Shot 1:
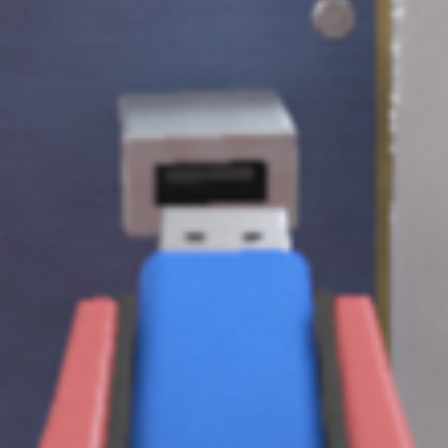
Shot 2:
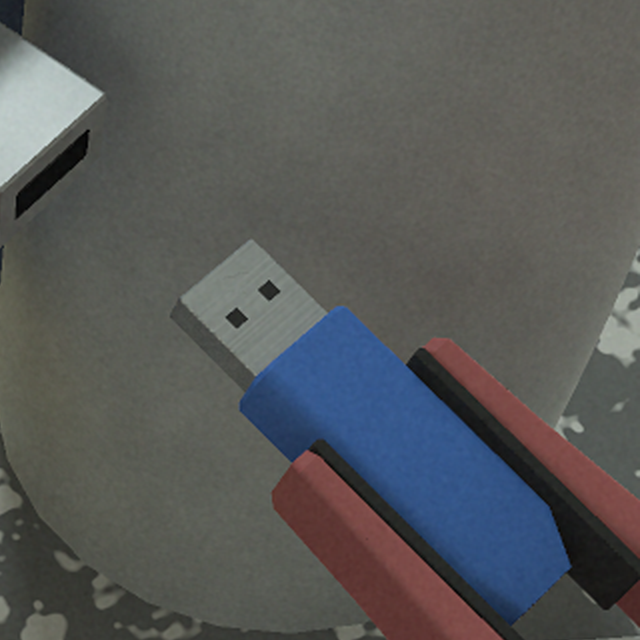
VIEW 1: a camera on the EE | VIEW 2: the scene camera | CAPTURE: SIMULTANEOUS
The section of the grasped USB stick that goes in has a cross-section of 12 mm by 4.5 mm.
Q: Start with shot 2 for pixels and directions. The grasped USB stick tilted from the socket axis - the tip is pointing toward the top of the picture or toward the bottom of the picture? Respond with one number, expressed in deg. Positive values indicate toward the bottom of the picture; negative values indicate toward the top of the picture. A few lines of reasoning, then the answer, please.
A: Tip at (210, 276)
30 mm back along its center line: (409, 474)
If it were straight, that would be at (435, 434)
The difference has a component of 48.8 px toward the bottom of the picture
At about 9.48 px/mm, that's 48.8 / 9.48 = 5.1 mm
Its tail end leans asin(5.1 / 30) = 10° that way, so its tip points toward the top of the picture
=> -10
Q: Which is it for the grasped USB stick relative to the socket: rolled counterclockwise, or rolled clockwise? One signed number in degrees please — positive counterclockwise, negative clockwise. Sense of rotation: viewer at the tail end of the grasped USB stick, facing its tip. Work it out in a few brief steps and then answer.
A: Across its tip, its midline runs from (173, 307) to (246, 246)
Matched to the socket, that would run from (173, 307) to (246, 246)
So it's rolled about 0°
=> 0
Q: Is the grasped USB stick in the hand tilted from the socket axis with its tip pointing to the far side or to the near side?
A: near side
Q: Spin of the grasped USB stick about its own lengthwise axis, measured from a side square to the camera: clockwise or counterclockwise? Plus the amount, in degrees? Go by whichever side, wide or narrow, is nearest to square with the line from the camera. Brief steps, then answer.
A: Across its tip, its midline runs from (173, 307) to (246, 246)
Square to the camera, that would run from (171, 315) to (249, 237)
So it's rolled about 30° clockwise
=> clockwise, 30 degrees
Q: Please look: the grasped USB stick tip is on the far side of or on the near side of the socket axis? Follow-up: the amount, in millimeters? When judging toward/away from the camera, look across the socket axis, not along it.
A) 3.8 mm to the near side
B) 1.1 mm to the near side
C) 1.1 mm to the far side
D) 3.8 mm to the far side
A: B
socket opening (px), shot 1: (210, 183)
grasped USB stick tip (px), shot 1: (224, 228)
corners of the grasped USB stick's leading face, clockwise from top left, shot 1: (162, 209), (285, 207), (285, 247), (163, 249)
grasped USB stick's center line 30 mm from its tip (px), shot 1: (226, 405)
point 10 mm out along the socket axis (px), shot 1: (216, 208)
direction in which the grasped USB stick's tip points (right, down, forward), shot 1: [-0.02, -0.41, 0.91]
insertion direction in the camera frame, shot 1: [-0.08, -0.20, 0.98]
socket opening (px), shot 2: (52, 174)
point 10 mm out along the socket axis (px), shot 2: (121, 222)
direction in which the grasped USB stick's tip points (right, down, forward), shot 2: [-0.68, -0.69, 0.27]
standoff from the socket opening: 22.3 mm
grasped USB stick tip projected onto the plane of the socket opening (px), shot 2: (52, 166)
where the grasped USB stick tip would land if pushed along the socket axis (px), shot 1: (210, 171)
